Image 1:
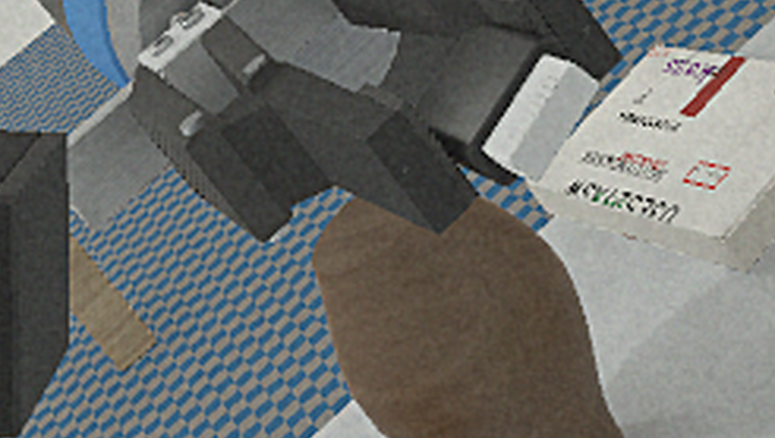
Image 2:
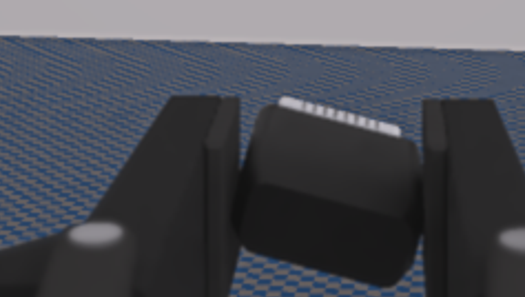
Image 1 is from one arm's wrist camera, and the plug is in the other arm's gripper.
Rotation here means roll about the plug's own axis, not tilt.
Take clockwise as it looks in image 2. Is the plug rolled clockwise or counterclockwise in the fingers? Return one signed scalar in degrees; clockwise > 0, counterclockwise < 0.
14
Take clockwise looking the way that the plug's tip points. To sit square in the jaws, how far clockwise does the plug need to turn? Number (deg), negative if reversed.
-14
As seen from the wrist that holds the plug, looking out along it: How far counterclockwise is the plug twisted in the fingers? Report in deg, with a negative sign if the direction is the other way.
-14
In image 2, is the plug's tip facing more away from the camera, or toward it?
Away
